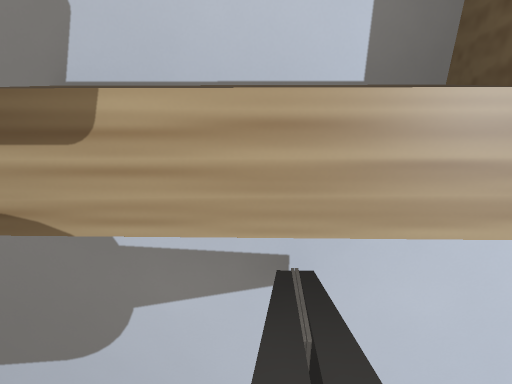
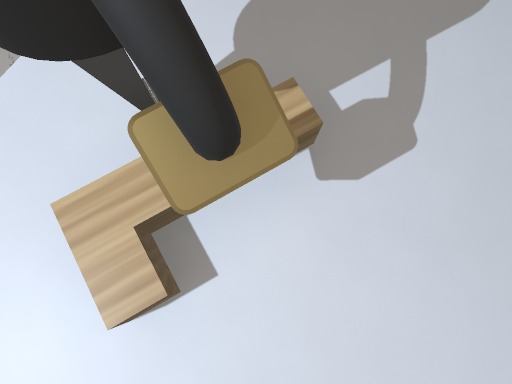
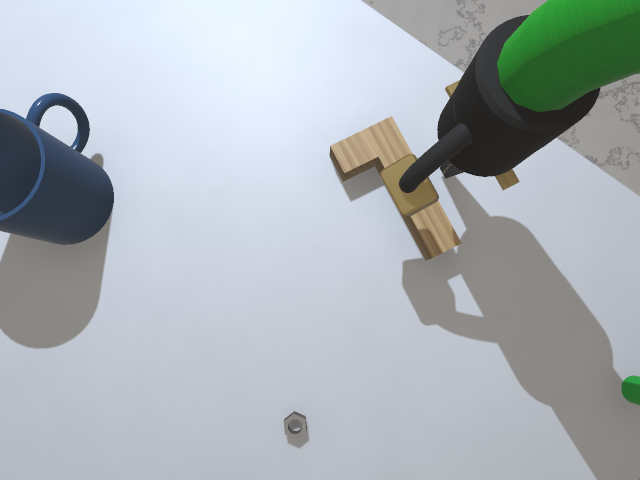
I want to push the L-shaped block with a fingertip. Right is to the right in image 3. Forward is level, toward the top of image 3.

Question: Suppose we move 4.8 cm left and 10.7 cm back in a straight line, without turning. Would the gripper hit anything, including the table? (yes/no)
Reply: yes
